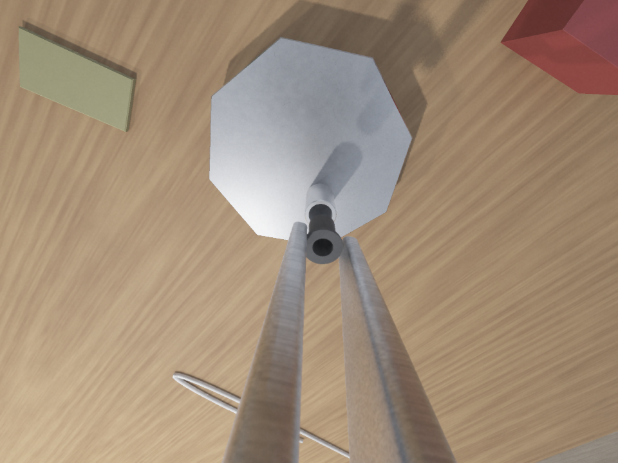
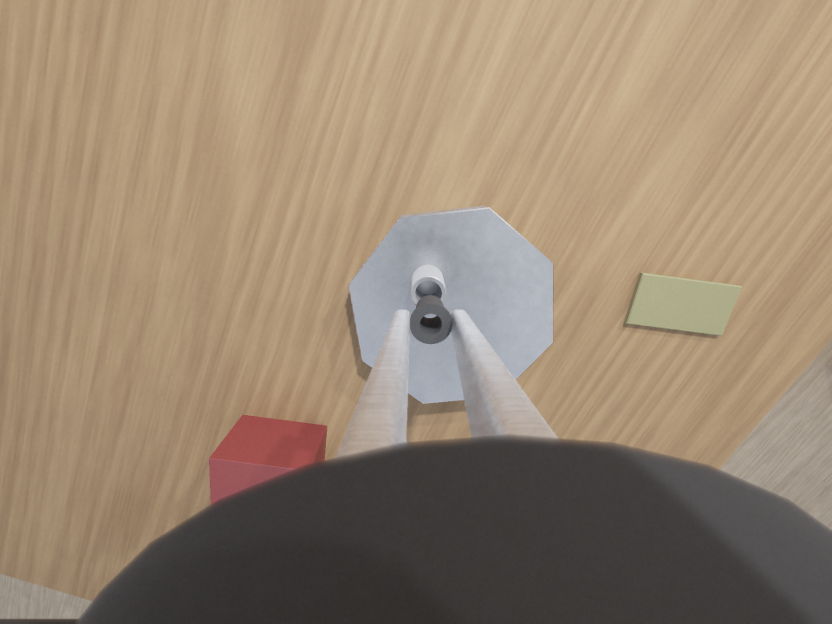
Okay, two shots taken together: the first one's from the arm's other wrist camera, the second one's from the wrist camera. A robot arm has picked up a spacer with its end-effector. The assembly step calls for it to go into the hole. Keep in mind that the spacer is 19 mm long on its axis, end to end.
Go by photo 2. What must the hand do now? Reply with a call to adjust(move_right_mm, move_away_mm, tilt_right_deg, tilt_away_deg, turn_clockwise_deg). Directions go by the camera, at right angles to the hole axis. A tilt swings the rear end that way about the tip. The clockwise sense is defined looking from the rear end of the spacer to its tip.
adjust(-0.2, -1.9, 0, 0, 0)
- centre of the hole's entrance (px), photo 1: [320, 215]
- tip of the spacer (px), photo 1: [321, 226]
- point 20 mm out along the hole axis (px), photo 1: [321, 233]
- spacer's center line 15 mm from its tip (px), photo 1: [322, 242]
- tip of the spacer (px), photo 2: [429, 308]
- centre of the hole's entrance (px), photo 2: [428, 293]
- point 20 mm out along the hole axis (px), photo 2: [429, 306]
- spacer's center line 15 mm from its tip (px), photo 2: [430, 320]
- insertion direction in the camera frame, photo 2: [0.01, -0.32, 0.95]
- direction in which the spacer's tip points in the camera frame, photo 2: [0.01, -0.32, 0.95]
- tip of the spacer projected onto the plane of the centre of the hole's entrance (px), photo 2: [429, 297]
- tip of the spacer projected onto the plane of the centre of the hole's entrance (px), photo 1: [321, 211]
